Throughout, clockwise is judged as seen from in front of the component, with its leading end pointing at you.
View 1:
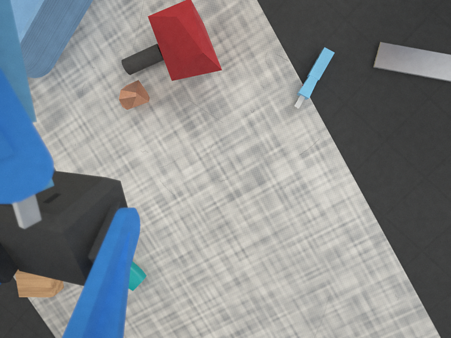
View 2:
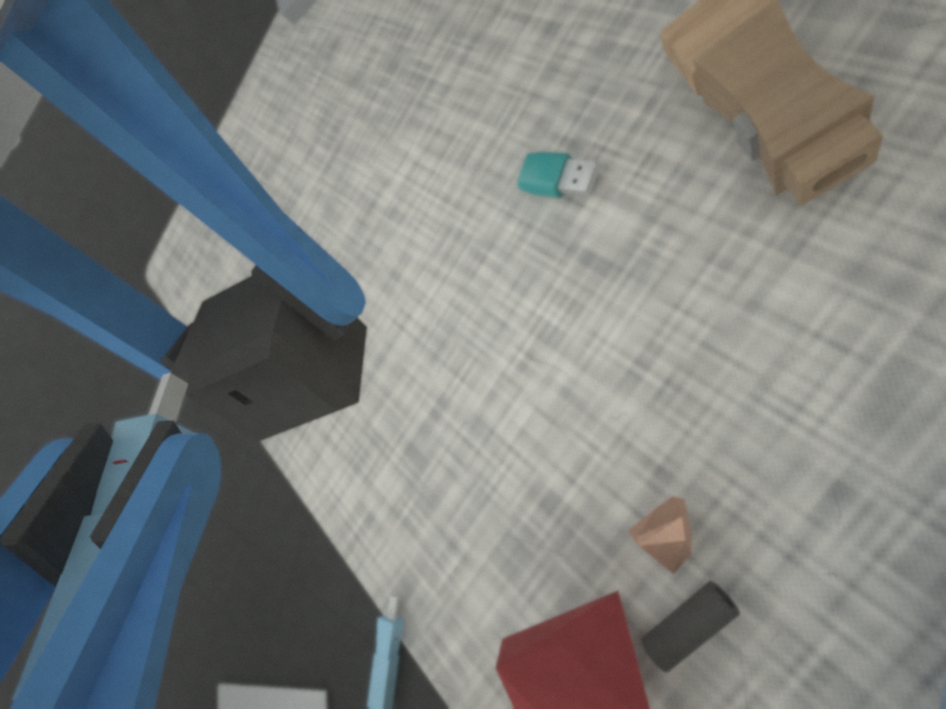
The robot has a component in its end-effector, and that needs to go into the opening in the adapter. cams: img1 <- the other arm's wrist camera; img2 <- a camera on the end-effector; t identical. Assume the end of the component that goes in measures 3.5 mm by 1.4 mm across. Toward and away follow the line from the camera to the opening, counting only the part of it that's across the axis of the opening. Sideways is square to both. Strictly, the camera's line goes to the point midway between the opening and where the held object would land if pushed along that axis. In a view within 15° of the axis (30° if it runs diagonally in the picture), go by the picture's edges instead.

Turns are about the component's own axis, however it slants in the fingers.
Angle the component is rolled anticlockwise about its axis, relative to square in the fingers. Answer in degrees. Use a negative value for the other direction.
-17
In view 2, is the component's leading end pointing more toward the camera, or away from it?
Away
